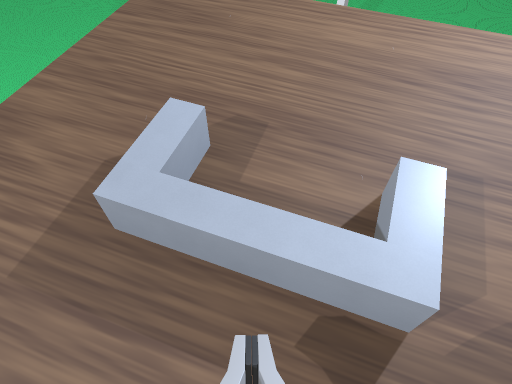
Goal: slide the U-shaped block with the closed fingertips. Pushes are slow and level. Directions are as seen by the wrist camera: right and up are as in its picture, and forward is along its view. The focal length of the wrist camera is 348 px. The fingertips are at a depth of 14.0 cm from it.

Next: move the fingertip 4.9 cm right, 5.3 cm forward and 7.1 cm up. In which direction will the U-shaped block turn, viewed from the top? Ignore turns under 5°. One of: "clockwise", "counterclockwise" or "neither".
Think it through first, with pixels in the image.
The push goes from (251, 349) to (340, 177).
In the image, it goes mostly up.
The center of mass is at (266, 216). Projected to the push's height, it's at (267, 206).
The push's line passes right of the center of mass.
Pushing up, right of the center of mass, turns it counterclockwise.
Answer: counterclockwise

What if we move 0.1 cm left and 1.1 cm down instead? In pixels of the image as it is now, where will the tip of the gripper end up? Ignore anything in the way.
(248, 375)

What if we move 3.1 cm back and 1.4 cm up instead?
(250, 348)

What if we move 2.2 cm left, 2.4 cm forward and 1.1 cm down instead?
(204, 349)

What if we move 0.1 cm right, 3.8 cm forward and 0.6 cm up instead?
(254, 304)
